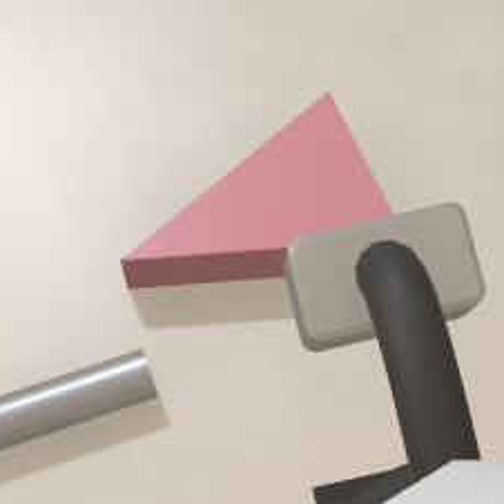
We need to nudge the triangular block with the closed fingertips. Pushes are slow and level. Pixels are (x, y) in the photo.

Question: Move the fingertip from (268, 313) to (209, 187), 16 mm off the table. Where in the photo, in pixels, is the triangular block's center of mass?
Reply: (286, 210)

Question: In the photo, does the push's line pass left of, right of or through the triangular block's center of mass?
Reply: Left of it

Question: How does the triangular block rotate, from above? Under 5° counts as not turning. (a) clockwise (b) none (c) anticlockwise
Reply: a
